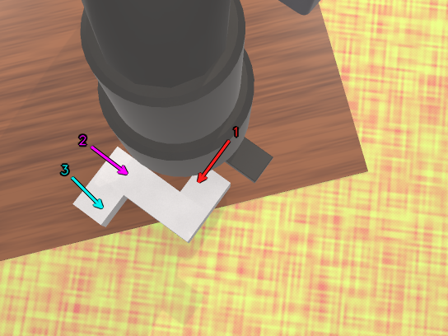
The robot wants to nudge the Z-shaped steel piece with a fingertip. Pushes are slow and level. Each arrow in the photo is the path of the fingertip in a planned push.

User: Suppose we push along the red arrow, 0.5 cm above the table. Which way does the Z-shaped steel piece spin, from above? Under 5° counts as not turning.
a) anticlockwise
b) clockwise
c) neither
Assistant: b
